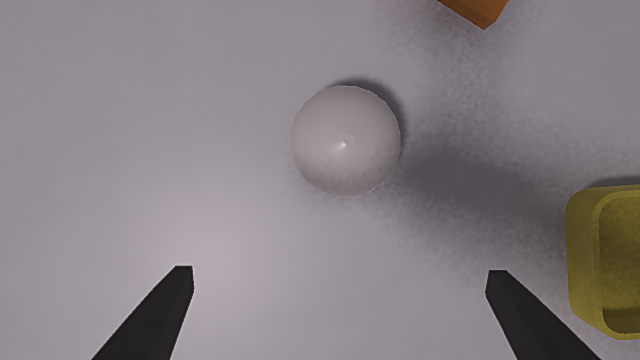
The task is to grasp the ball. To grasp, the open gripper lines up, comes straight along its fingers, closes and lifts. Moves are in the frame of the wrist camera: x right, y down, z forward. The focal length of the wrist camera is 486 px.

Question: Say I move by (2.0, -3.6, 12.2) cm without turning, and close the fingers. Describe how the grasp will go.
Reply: It slips out as the fingers close.
